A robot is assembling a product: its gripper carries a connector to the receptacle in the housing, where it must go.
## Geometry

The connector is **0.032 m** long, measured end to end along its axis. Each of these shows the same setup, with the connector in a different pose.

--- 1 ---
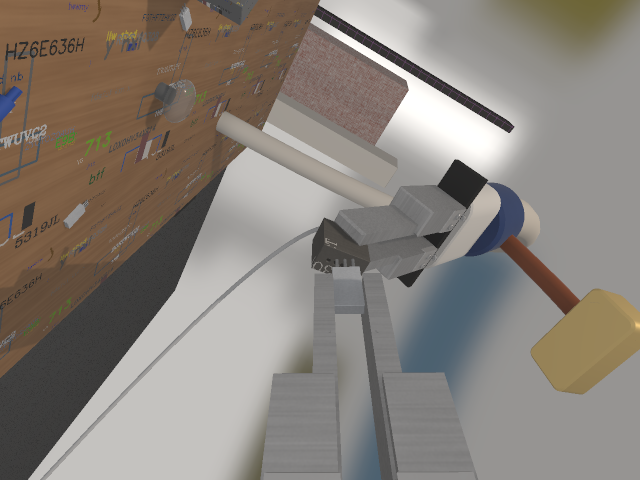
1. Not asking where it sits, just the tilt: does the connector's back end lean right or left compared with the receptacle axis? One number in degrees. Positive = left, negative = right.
0
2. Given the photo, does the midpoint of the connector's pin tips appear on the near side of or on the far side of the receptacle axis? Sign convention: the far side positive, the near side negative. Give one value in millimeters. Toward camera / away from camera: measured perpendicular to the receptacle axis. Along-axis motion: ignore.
-6
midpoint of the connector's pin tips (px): [344, 260]

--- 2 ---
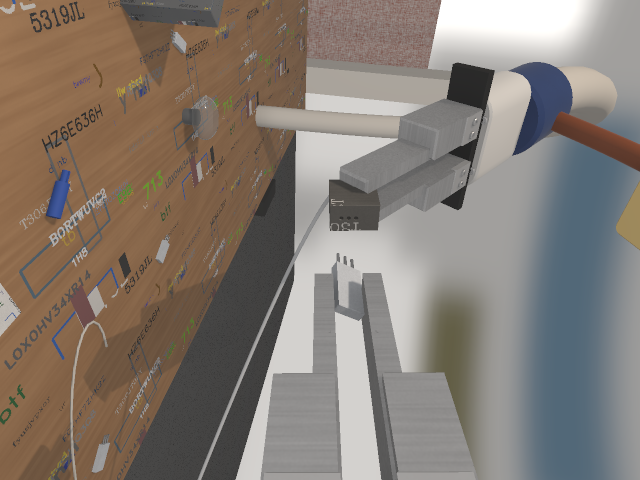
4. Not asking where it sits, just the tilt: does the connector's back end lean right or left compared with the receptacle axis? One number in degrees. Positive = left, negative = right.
0
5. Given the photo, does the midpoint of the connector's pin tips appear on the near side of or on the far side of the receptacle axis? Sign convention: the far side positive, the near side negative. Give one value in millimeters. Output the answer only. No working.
4
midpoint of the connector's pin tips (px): [344, 257]

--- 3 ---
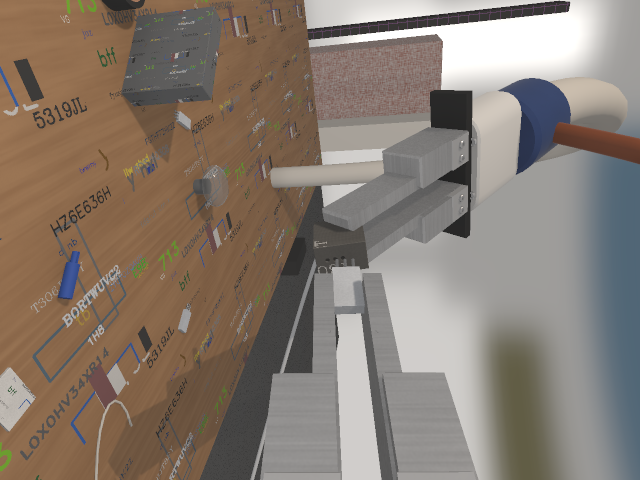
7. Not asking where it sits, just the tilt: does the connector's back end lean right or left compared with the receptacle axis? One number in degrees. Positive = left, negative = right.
0
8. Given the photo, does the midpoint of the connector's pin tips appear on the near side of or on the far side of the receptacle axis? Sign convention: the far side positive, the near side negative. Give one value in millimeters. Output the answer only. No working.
-2
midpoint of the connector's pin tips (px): [344, 260]

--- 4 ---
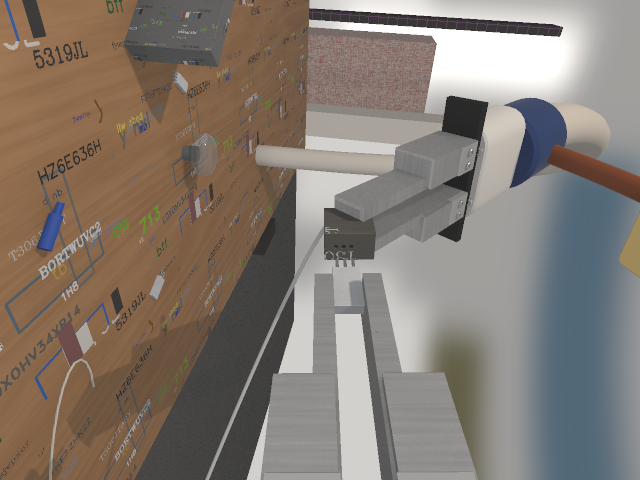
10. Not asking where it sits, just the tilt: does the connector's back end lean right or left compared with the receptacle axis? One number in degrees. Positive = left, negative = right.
0
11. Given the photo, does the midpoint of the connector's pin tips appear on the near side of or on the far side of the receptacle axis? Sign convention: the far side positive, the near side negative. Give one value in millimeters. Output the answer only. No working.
0
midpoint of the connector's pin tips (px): [344, 260]

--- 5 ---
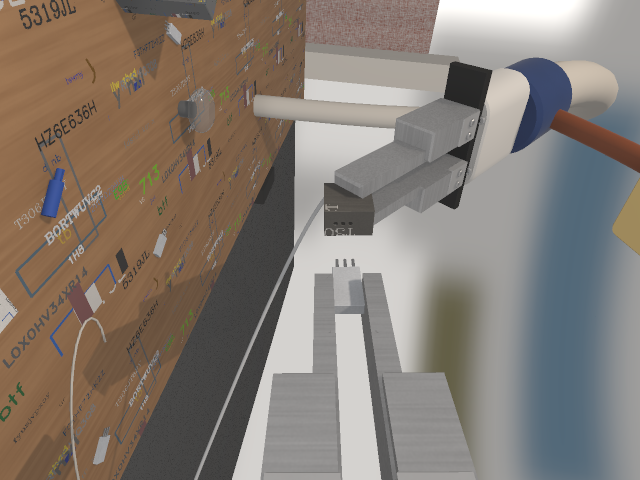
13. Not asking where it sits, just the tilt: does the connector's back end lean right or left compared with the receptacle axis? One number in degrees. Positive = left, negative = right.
-1
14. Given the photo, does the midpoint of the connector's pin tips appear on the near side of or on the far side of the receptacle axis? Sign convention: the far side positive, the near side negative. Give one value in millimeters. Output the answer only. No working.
4
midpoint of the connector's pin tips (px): [344, 260]

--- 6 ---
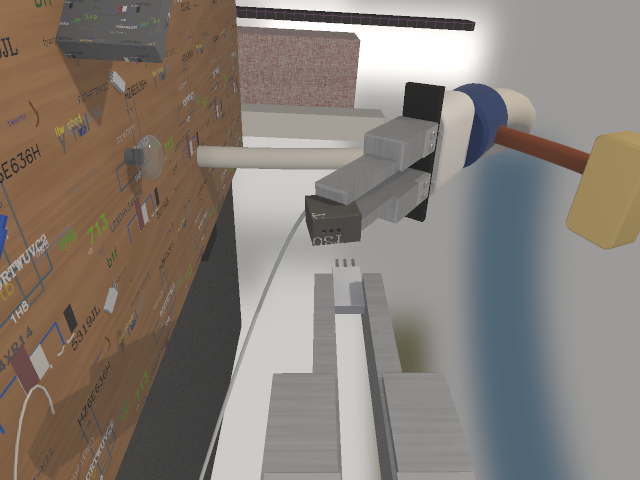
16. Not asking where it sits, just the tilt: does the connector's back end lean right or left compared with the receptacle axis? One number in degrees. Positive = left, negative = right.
9
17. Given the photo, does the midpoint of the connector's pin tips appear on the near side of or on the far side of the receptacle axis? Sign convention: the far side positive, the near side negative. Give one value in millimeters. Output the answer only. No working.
5
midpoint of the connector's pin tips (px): [344, 260]

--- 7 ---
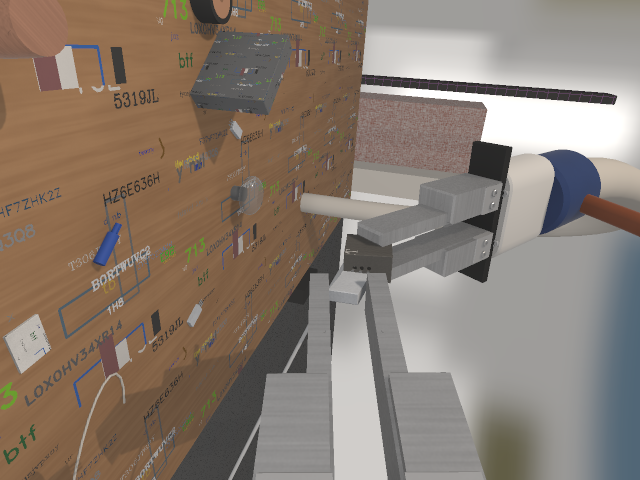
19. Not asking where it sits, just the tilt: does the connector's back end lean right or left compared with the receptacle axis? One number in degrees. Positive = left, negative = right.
10
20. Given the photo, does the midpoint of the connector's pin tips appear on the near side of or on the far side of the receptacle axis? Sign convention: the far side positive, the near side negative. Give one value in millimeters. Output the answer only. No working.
-7
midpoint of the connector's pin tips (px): [360, 271]

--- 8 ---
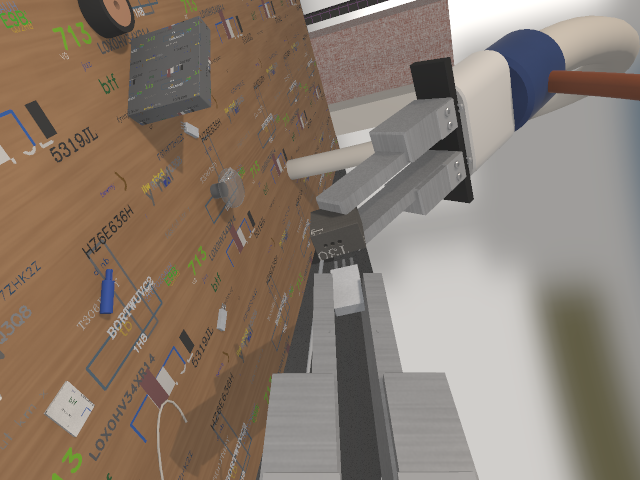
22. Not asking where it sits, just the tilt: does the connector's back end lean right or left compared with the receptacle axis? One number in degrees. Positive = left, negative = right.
-2
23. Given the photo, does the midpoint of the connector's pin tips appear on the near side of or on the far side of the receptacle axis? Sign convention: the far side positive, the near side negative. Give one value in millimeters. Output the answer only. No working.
-1
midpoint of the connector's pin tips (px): [343, 260]
